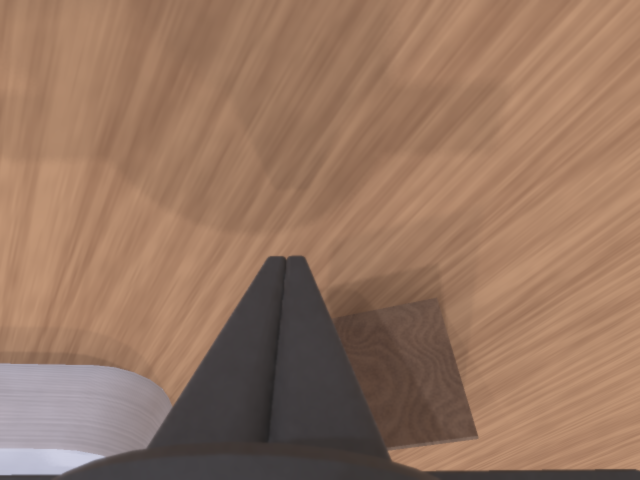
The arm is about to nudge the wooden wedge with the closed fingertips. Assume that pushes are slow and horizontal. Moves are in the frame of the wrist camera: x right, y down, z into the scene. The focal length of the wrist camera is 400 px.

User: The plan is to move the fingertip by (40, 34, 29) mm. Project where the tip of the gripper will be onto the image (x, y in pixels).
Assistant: (411, 359)

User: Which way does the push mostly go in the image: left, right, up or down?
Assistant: right

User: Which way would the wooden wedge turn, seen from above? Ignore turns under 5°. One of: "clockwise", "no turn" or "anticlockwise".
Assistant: clockwise
